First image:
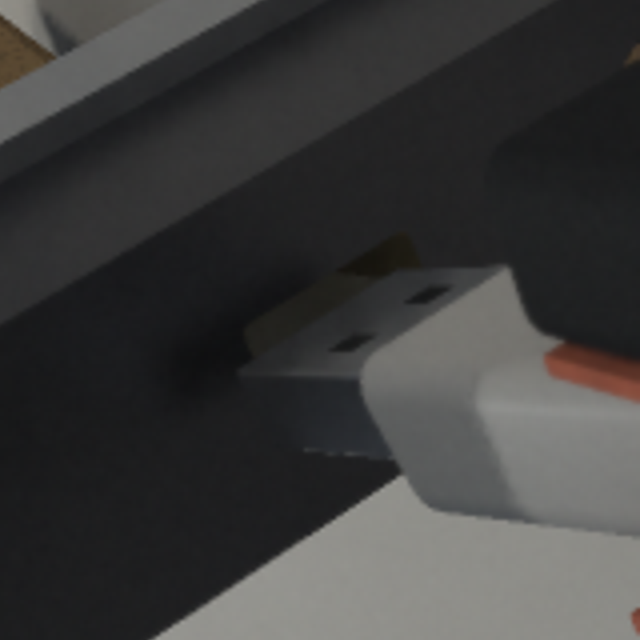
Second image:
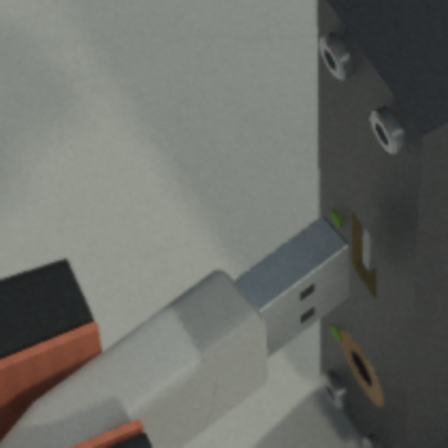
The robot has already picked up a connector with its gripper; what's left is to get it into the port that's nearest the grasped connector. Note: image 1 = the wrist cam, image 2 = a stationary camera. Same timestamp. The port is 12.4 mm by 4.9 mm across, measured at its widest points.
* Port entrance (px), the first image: [342, 318]
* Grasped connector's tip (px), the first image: [337, 357]
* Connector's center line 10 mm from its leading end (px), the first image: [478, 361]
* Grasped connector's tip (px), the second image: [336, 255]
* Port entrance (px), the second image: [364, 256]
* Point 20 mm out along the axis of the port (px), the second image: [196, 348]
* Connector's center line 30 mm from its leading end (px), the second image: [101, 431]
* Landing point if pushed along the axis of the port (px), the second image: [365, 240]
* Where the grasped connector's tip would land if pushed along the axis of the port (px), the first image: [290, 347]
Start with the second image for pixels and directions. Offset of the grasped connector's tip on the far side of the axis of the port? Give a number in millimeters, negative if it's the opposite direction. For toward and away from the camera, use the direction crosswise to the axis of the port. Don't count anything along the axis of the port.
-4
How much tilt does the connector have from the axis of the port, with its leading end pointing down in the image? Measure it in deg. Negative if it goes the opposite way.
-8
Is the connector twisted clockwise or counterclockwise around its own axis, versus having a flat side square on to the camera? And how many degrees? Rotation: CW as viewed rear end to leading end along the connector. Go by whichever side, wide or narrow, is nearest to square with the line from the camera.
Counterclockwise, 21 degrees
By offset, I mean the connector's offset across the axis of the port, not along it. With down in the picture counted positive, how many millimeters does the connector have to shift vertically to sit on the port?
1 mm
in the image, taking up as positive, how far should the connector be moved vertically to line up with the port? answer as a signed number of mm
-1 mm
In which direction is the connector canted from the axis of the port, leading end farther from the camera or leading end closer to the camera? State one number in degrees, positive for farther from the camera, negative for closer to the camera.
3
